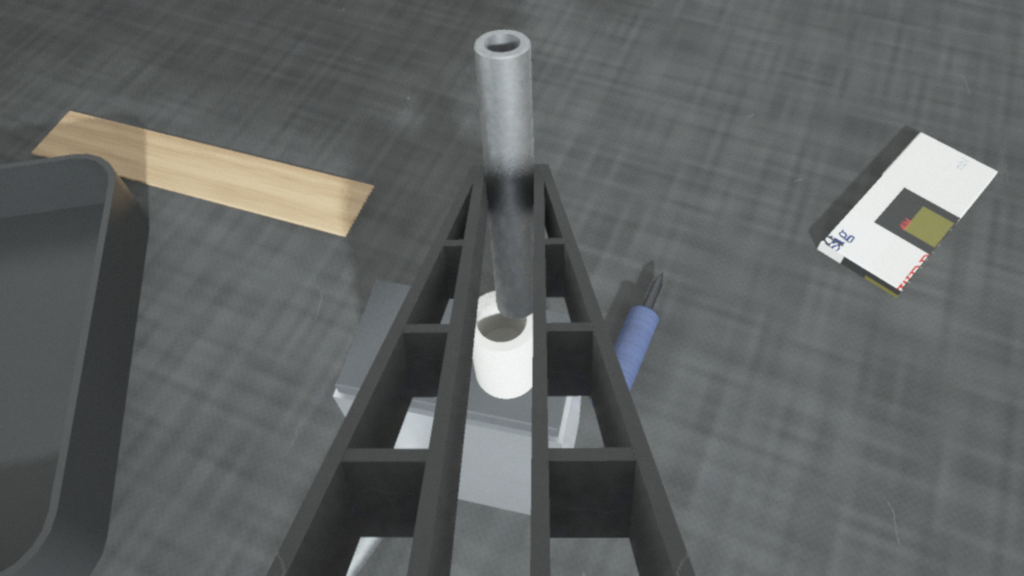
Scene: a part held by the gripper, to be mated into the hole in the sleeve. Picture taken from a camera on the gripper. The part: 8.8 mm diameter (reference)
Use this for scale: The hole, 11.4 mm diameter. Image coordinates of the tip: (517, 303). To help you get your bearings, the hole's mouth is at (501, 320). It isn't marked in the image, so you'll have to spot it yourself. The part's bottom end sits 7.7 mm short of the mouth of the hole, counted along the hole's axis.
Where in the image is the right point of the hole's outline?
(526, 317)
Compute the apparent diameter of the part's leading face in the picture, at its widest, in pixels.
41
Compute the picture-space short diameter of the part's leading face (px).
30
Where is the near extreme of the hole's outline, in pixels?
(503, 342)
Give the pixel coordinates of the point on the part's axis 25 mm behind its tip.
(511, 215)
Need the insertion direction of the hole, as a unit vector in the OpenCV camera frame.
[0.04, 0.54, 0.84]
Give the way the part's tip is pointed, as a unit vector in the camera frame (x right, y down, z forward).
[0.04, 0.68, 0.73]
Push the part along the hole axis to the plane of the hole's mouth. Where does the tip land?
(518, 321)
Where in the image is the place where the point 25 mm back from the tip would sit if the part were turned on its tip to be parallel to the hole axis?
(511, 233)
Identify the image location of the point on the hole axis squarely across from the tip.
(499, 302)
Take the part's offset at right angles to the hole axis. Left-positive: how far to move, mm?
3.7 mm
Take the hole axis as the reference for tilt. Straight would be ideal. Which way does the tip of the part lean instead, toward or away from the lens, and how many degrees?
Toward the lens, 10°
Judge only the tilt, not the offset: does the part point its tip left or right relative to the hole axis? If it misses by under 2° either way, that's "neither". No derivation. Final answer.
neither
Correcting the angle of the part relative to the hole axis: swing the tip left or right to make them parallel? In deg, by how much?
1° right
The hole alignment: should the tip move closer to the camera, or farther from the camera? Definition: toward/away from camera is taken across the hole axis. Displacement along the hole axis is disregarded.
Farther
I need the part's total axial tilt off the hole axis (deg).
10
